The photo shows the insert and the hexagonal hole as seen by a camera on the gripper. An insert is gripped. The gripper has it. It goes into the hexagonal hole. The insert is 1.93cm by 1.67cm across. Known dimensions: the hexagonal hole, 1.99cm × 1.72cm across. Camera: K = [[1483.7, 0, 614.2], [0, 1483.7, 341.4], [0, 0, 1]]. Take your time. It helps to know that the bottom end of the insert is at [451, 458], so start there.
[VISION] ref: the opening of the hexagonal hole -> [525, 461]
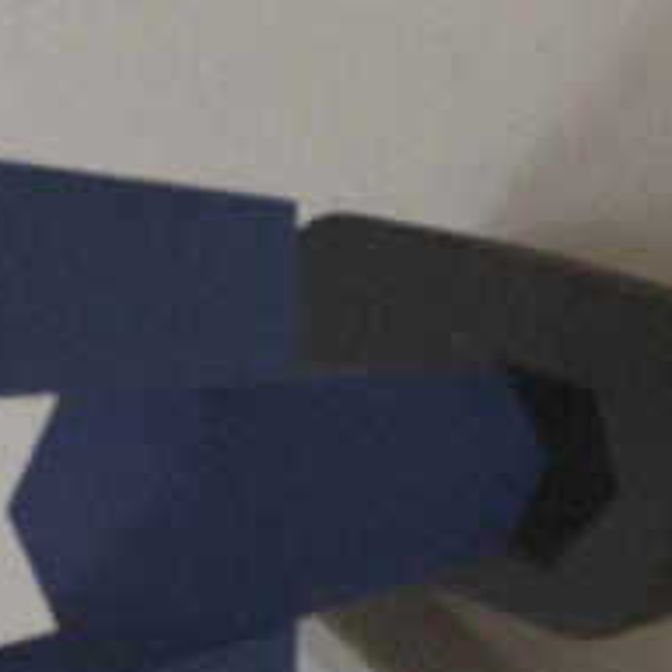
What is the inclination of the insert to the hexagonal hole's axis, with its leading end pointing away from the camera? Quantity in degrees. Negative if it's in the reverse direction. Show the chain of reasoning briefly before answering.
If it were straight, the insert would be seen about 32° from end-on
It's seen about 28° from end-on
Its back end leans 32 - 28 = 4° closer to the camera, so its leading end points farther from the camera
So: 4
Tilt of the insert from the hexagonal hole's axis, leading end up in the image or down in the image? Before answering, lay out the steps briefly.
Leading end at [451, 458]
30 mm back along its center line: [254, 494]
If it were straight, that would be at [228, 475]
The difference has a component of 21.4 px down in the image
At about 13.98 px/mm, that's 21.4 / 13.98 = 1.5 mm
Its back end leans asin(1.5 / 30) = 3° that way, so its leading end points up in the image
So: up
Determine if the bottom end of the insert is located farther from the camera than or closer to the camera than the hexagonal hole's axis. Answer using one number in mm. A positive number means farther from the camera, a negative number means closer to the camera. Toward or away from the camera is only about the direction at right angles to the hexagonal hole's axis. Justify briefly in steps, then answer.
Leading end at [451, 458], hexagonal hole at [525, 461]
Gap along the axis ≈ 11.7 mm
Pushed straight in, it lands at [516, 454]
Its miss has a component of 8.7 px farther from the camera
Scale that way ≈ 8.96 px/mm
Offset = 8.7 / 8.96 = 1.0 mm
So: 1.0
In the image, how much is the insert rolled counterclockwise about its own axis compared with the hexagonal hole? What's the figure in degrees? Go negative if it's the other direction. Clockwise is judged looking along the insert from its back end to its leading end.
15
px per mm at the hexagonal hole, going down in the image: 10.3
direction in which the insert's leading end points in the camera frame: [0.37, -0.01, 0.93]
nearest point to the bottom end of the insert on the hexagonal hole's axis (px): [461, 466]
